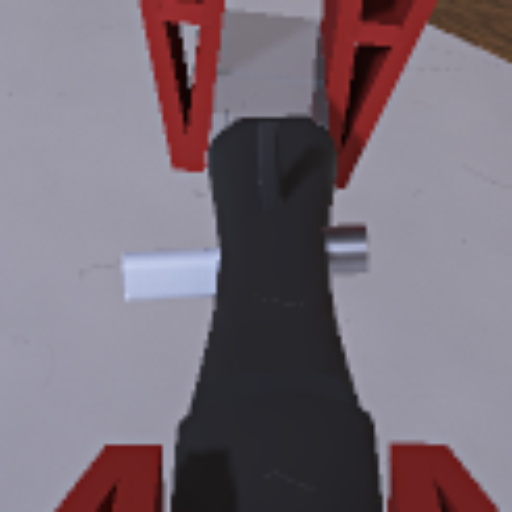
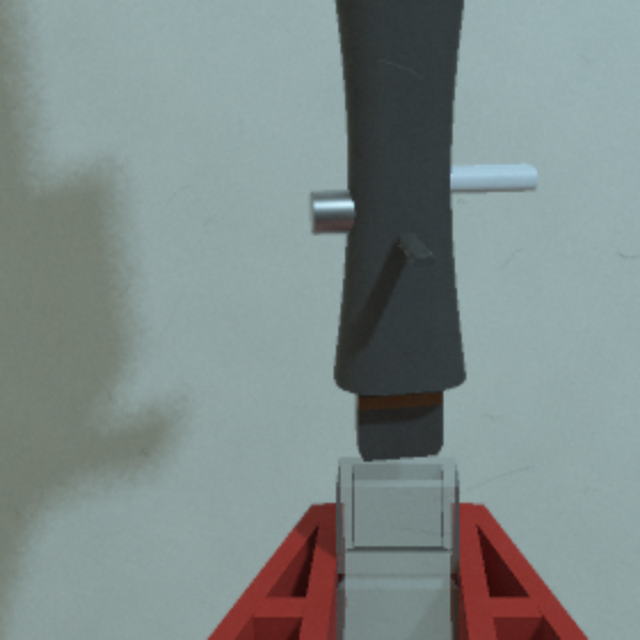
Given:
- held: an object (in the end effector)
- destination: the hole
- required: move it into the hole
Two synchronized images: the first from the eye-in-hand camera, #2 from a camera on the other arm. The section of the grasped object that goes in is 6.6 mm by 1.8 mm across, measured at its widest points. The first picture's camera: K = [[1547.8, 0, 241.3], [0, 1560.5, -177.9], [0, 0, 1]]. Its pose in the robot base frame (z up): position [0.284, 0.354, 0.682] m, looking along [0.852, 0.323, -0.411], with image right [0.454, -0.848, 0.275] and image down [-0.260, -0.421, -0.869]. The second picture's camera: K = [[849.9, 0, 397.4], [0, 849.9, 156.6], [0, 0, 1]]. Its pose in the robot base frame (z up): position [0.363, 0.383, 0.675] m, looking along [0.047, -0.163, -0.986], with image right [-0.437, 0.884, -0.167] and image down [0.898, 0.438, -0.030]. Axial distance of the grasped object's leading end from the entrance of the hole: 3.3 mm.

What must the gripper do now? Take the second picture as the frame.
Roll the object 10 deg clockwise, as seen from its tail end. Shift the object 3.6 mm away from the viewer. Then push it straight in.
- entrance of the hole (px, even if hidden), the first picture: [268, 146]
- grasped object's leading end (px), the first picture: [271, 125]
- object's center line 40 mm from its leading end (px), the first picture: [275, 444]
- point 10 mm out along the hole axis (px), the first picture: [268, 205]
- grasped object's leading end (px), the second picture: [399, 454]
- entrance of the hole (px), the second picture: [397, 471]
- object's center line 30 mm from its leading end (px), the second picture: [399, 69]
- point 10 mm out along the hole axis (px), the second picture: [397, 355]
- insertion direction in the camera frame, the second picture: [0.00, 0.99, 0.13]
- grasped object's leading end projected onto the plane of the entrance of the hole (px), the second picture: [399, 494]
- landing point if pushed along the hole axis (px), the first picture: [271, 107]
